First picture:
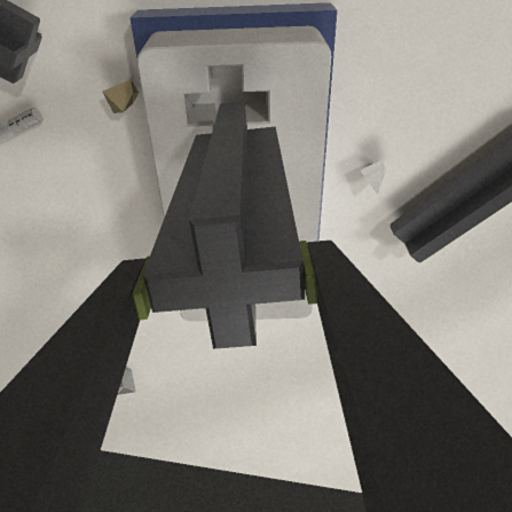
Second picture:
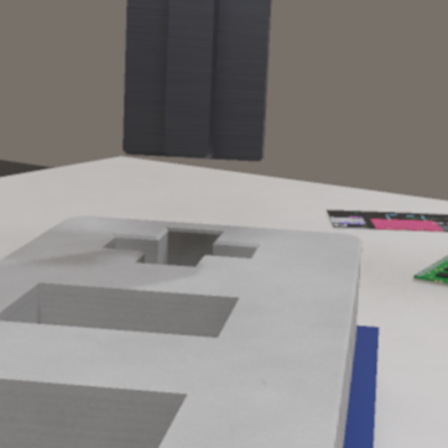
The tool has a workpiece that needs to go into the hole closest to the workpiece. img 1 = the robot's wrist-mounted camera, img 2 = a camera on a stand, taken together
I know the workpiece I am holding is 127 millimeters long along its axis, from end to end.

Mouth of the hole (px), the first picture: (227, 108)
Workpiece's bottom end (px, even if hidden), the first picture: (237, 141)
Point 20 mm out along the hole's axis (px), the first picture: (226, 123)
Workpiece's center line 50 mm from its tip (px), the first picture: (234, 177)
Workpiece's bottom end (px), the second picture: (194, 158)
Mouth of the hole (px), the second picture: (179, 245)
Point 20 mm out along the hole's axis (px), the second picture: (180, 181)
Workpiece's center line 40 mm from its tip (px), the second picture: (199, 18)
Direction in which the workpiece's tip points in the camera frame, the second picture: [-0.05, 0.99, 0.13]
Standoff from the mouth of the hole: 28.3 mm
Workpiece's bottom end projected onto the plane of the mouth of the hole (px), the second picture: (192, 251)
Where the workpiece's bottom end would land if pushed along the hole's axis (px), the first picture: (237, 119)

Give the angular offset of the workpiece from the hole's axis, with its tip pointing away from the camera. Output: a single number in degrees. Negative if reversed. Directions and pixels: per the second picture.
-9

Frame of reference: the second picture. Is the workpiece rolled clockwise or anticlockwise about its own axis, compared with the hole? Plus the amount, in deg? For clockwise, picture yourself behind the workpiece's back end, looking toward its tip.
Anticlockwise, 4°

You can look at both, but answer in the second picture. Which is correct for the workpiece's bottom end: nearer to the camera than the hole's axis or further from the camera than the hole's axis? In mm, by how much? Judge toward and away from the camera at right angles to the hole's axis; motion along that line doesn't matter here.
Nearer, 7.4 mm

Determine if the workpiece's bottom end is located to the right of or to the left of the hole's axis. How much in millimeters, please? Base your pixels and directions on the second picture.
Right, 4.0 mm

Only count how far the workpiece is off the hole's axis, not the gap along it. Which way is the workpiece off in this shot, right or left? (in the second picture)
It's off to the right.

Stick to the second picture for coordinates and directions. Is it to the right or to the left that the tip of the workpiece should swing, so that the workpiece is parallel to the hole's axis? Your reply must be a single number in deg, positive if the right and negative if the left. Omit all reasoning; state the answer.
+1
